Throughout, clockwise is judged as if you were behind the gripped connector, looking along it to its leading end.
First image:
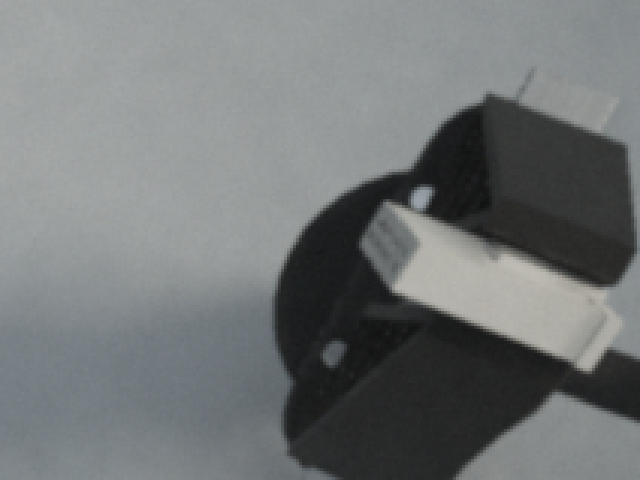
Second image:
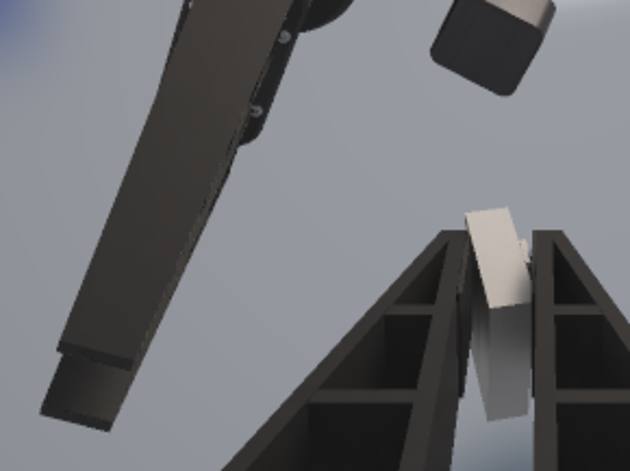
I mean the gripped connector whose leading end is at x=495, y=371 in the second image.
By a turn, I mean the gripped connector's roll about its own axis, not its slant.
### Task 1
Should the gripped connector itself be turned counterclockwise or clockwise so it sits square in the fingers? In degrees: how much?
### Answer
Clockwise, 14 deg
